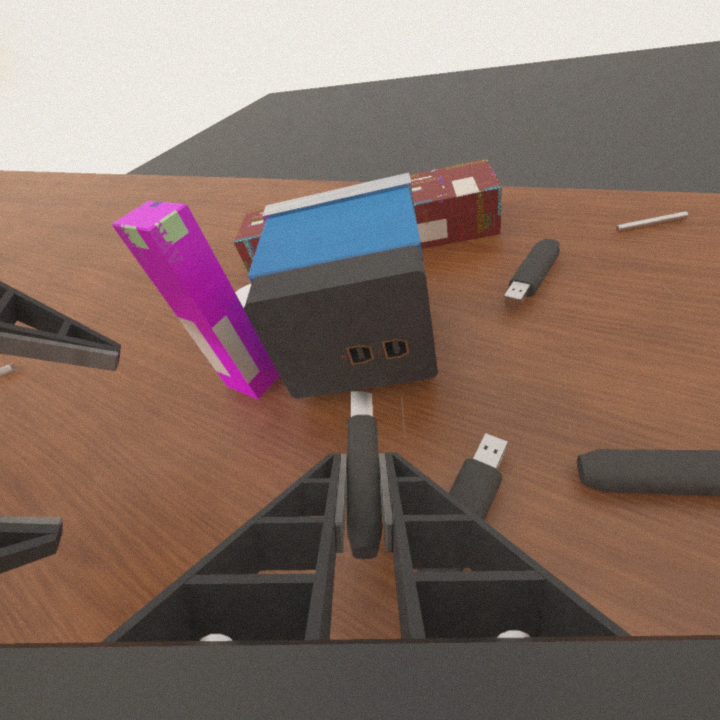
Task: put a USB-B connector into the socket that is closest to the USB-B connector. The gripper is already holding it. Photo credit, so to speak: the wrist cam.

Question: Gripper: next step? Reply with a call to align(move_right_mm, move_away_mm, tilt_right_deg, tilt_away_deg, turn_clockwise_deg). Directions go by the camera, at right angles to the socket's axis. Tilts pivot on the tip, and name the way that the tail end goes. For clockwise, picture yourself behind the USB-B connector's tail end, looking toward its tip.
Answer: align(-0.1, 0.0, 0, 0, -12)
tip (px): [361, 397]
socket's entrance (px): [360, 354]
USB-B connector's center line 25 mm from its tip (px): [362, 459]
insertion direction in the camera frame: [-0.01, -0.72, 0.70]
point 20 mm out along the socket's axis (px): [361, 393]
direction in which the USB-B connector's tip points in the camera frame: [-0.01, -0.72, 0.70]
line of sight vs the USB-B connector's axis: 51°
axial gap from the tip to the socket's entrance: 22.2 mm
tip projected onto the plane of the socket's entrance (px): [360, 354]
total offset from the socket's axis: 0.1 mm
